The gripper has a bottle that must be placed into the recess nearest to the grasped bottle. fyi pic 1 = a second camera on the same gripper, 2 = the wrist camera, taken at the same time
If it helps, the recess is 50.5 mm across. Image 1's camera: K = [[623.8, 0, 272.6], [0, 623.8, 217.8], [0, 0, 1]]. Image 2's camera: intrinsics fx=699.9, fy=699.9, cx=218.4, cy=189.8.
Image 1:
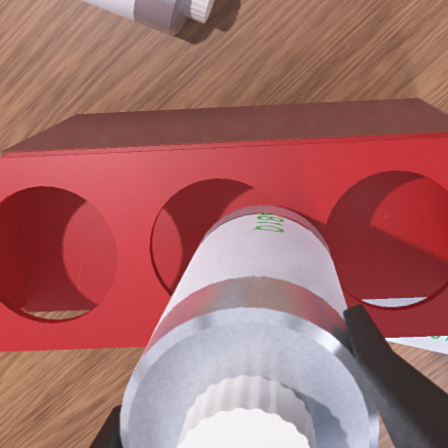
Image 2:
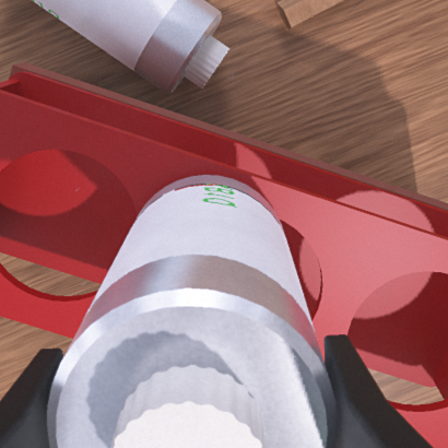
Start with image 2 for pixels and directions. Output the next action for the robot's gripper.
Tilt the bottle's back end 3° away from the camera, pivoting on its leading end. Move the bottle 11.8 mm right and 12.9 mm away from the camera. Then guide it straight in.
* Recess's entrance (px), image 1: (220, 248)
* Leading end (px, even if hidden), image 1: (263, 272)
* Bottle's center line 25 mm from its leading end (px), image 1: (261, 294)
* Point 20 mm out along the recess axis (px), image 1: (213, 261)
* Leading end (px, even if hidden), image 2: (208, 250)
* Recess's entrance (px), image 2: (244, 286)
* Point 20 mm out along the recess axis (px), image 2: (245, 312)
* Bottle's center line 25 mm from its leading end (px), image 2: (205, 275)
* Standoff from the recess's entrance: 2.0 mm
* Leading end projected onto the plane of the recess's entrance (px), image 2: (208, 248)
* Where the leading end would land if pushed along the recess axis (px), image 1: (263, 270)
